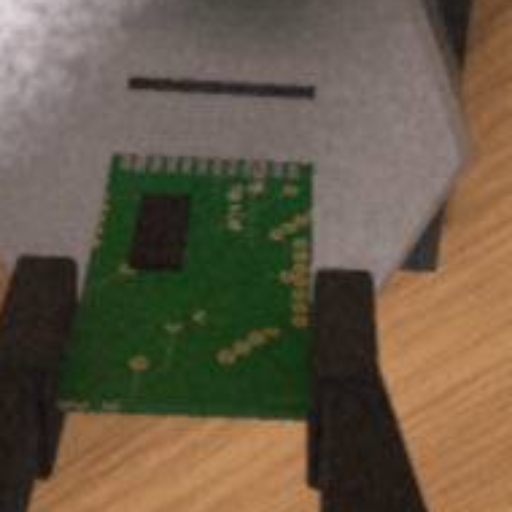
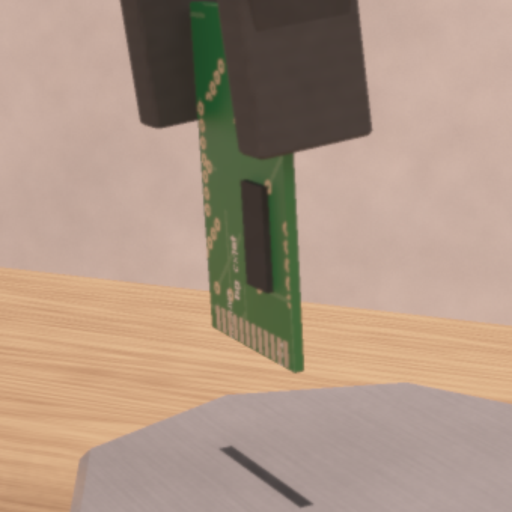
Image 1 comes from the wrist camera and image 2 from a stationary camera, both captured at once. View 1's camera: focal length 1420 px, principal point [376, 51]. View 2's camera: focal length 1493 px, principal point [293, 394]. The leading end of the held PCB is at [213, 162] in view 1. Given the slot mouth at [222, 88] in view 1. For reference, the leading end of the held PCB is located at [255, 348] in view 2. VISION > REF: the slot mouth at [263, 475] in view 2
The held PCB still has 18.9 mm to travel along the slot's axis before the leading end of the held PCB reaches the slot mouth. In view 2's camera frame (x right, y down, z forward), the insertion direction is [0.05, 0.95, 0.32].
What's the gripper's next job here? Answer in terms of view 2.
It's lined up and straight, so guide it straight in.
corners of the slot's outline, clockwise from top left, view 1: [127, 76], [316, 86], [315, 99], [127, 89]
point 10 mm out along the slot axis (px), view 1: [217, 125]
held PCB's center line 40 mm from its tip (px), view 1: [188, 370]
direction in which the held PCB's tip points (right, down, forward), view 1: [-0.03, -0.51, 0.86]
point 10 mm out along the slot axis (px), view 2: [260, 409]
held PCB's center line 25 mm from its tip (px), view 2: [245, 169]
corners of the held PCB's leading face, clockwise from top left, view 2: [212, 328], [222, 326], [304, 371], [293, 374]
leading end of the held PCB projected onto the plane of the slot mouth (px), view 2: [263, 475]
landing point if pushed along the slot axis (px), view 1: [222, 87]
